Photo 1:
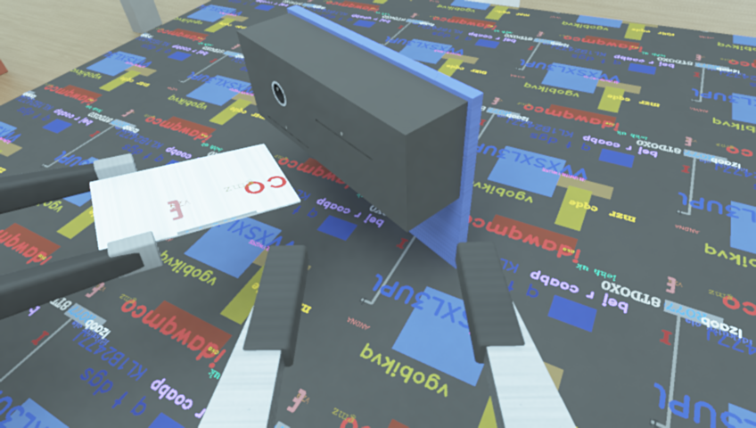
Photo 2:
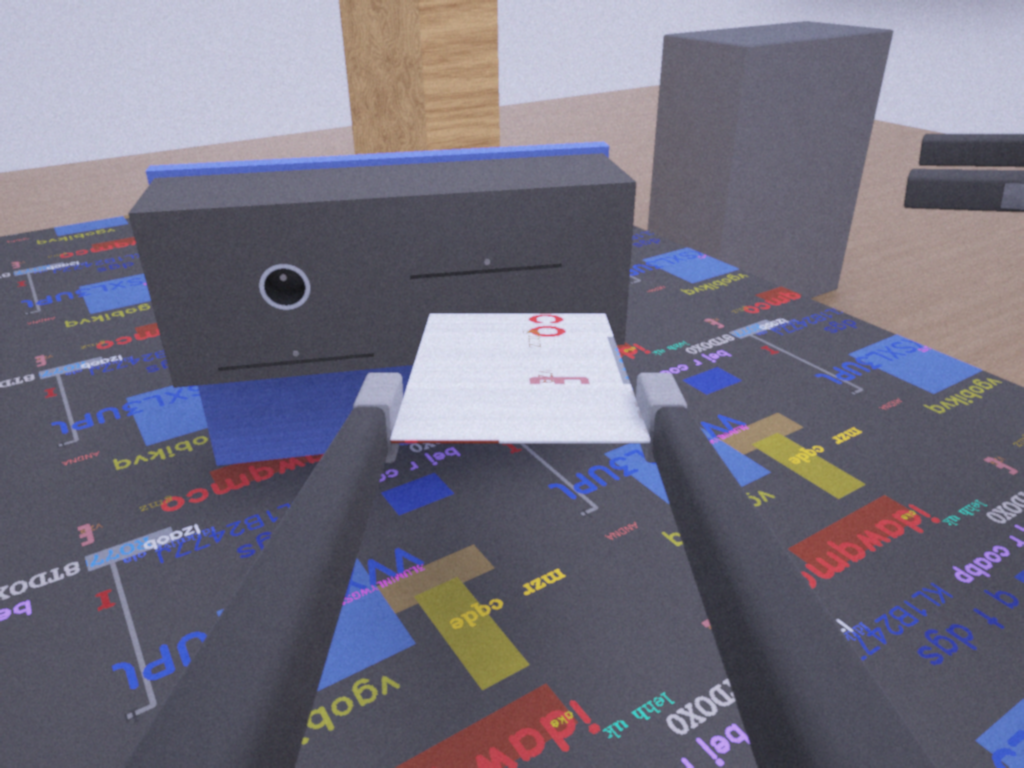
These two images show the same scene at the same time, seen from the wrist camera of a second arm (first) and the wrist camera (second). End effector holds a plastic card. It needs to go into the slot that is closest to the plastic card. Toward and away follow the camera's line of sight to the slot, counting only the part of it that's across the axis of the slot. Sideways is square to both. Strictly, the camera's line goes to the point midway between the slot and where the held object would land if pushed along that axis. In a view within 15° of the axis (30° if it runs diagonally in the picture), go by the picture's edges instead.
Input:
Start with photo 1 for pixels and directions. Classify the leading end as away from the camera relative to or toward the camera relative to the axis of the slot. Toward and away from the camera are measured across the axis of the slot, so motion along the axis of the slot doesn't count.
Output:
toward
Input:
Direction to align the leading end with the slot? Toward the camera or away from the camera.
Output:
away
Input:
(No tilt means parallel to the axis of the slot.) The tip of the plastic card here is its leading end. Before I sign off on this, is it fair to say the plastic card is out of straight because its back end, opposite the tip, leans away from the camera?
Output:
Yes
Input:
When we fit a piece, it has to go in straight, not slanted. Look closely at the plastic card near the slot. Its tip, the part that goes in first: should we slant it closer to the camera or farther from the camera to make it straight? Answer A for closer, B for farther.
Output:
B
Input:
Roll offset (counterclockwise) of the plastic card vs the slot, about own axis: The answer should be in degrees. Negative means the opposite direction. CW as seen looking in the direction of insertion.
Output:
-1
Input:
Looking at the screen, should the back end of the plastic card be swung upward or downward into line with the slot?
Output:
downward
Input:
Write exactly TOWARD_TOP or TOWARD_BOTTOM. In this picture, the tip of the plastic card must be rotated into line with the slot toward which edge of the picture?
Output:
TOWARD_TOP
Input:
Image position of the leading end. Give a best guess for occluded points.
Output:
[281, 170]
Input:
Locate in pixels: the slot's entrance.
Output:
[342, 138]
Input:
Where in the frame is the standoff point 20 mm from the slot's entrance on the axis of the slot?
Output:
[313, 153]
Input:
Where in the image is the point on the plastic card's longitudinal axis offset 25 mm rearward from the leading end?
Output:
[232, 182]
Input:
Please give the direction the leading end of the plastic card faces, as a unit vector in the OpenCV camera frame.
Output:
[0.87, -0.27, 0.40]
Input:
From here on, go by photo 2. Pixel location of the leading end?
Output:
[517, 315]
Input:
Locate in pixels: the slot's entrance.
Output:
[487, 271]
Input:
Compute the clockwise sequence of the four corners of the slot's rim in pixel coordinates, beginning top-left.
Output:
[412, 275], [559, 263], [559, 267], [412, 279]
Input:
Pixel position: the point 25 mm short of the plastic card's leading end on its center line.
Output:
[518, 342]
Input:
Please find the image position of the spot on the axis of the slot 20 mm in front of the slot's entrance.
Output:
[496, 293]
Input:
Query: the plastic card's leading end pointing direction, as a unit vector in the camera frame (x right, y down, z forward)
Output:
[0.00, -0.39, 0.92]
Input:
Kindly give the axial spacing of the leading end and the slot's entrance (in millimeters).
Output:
41.5
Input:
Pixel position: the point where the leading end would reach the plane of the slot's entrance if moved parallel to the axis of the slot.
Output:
[495, 266]
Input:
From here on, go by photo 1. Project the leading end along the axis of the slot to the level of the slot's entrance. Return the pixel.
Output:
[345, 138]
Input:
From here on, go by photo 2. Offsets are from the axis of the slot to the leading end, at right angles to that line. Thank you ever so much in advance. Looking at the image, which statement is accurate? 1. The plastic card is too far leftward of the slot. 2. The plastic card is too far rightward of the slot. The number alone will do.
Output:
2
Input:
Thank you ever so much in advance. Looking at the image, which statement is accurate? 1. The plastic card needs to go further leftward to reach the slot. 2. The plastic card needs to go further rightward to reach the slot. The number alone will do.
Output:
1
